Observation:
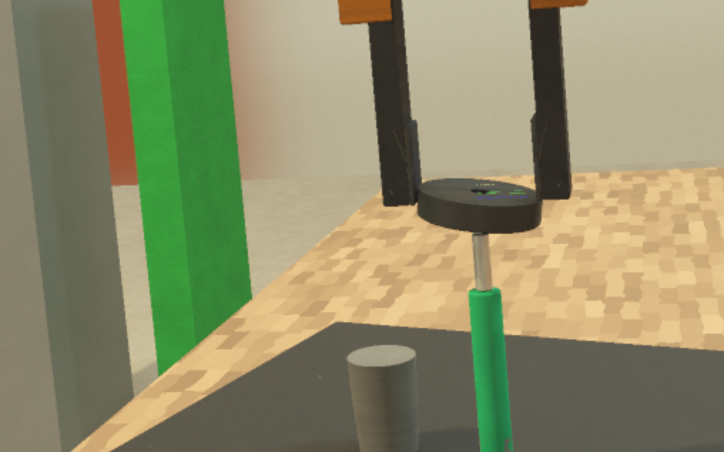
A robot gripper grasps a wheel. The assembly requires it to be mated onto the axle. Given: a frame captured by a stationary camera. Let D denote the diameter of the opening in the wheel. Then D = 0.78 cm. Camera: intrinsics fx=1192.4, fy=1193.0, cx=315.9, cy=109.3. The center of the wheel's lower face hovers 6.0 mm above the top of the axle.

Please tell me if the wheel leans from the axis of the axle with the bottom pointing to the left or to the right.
left

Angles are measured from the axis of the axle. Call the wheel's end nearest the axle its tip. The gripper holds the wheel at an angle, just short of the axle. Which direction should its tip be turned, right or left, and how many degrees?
Right, 8 degrees

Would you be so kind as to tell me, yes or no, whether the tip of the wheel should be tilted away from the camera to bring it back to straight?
No

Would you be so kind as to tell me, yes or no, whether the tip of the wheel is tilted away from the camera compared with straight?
Yes

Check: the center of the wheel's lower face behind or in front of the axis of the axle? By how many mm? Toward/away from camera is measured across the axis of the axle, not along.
Can't tell exactly from this view: somewhere between 4 mm in front and 7 mm behind. I'd look again from closer, or from another side.

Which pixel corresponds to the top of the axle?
[480, 232]

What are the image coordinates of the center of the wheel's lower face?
[478, 218]

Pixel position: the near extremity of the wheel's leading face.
[479, 233]

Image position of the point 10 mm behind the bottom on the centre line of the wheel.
[480, 193]

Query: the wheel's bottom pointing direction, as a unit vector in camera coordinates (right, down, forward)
[-0.05, 0.99, 0.15]

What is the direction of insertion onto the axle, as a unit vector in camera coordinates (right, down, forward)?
[0.09, 0.99, 0.10]

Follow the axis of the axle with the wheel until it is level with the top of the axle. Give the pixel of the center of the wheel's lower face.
[479, 233]
